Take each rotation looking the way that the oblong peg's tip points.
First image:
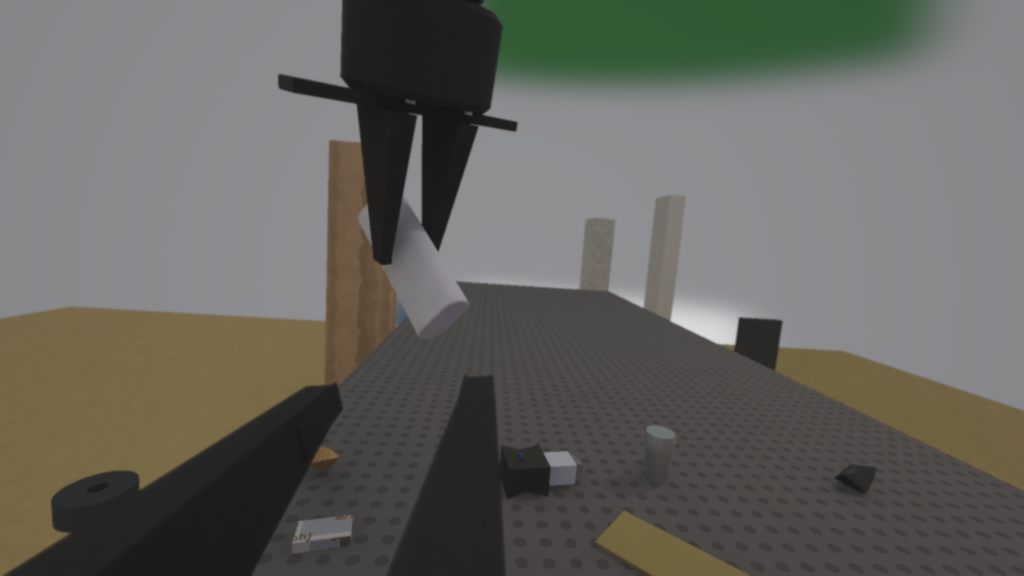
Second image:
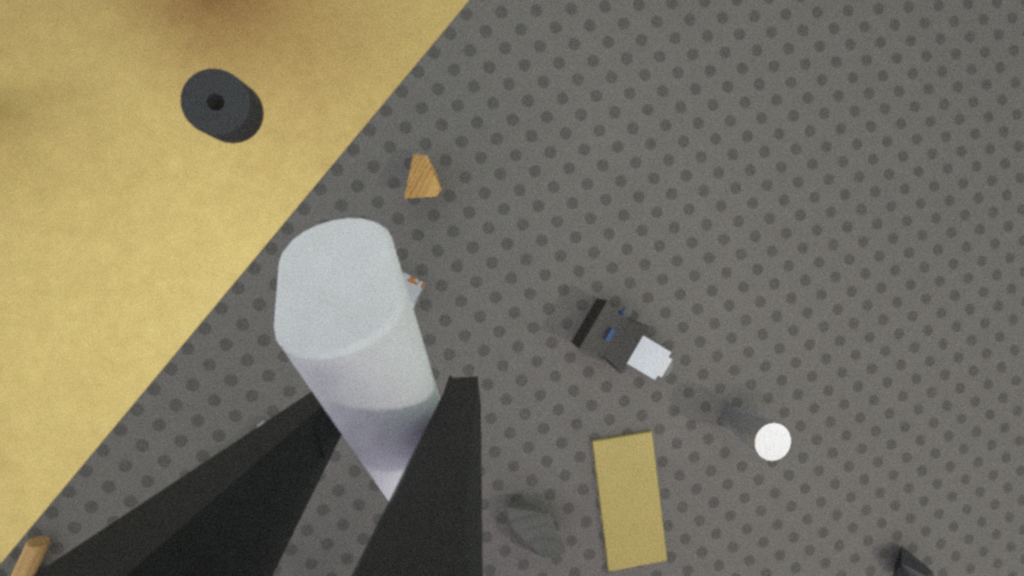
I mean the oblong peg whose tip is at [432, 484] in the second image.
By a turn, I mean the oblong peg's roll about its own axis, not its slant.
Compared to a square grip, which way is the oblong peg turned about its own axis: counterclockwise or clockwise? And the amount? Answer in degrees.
counterclockwise, 19 degrees
